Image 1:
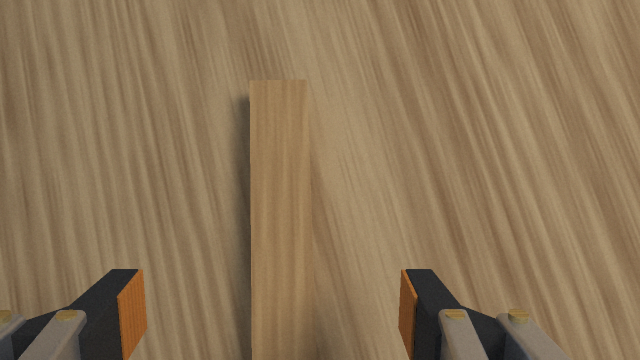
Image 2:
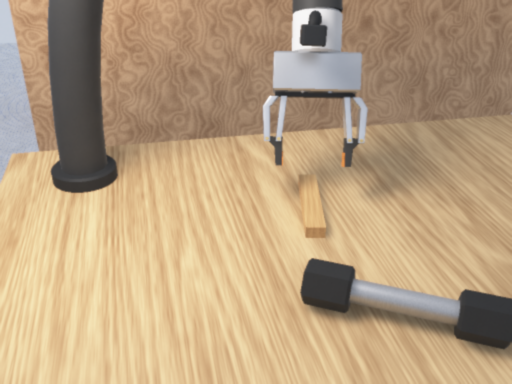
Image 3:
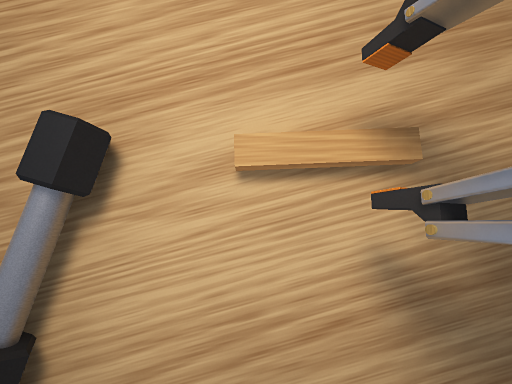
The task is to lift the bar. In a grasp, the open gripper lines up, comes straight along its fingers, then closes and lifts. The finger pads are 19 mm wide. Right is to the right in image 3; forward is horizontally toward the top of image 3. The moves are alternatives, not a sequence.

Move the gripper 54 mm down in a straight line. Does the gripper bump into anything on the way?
Yes

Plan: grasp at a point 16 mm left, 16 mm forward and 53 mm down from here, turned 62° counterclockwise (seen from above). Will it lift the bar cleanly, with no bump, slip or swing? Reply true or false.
false

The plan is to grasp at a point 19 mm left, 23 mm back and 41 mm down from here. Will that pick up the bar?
Yes

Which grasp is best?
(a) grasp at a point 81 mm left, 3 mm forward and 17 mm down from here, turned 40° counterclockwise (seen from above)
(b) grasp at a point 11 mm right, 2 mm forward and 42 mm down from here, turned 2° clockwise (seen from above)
(b)

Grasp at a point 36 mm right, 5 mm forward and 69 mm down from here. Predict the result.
A finger hits the table on the way in.

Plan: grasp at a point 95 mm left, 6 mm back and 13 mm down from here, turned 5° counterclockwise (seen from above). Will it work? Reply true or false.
false
